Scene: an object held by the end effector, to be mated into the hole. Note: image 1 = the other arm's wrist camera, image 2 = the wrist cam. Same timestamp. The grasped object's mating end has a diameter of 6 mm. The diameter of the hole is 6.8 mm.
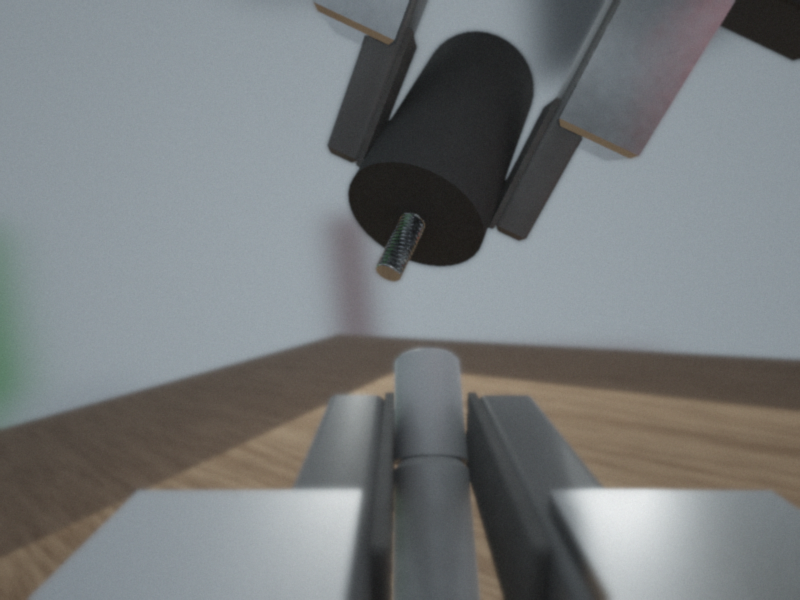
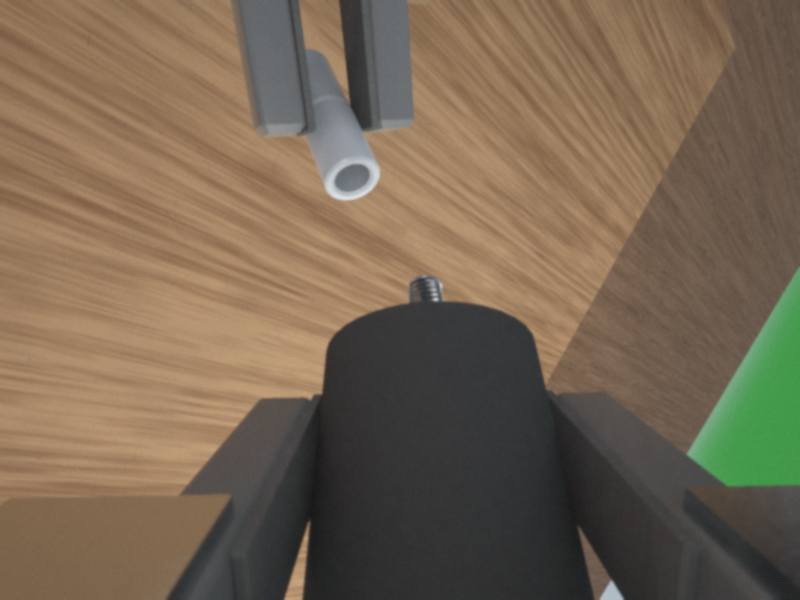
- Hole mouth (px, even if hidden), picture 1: [426, 361]
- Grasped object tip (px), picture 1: [387, 273]
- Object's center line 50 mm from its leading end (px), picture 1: [461, 123]
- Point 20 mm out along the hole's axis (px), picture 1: [422, 265]
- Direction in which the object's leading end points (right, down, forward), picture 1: [-0.37, 0.82, -0.44]
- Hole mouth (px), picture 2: [353, 180]
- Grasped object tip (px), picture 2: [424, 284]
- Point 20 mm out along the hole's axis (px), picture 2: [391, 268]
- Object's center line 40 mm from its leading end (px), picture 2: [441, 549]
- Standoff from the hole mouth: 21.7 mm
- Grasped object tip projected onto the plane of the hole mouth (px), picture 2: [383, 195]
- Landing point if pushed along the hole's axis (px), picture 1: [385, 372]
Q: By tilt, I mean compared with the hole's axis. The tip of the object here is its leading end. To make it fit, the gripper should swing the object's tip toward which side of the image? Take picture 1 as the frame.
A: Right
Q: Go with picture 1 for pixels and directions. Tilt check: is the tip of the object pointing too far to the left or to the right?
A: left
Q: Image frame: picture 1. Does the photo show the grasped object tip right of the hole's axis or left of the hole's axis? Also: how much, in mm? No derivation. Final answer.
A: Left, 7.0 mm
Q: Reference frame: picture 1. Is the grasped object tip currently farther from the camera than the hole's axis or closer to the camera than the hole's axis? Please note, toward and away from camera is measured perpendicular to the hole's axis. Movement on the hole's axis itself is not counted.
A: Farther
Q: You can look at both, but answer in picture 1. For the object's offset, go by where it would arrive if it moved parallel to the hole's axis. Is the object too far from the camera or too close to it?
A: Too far from the camera, by 4.6 mm.
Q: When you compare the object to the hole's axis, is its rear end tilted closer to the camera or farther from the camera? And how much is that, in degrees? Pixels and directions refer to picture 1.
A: Closer, 4.4°
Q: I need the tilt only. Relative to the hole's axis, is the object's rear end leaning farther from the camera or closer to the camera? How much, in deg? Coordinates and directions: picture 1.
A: Closer, 4.4°
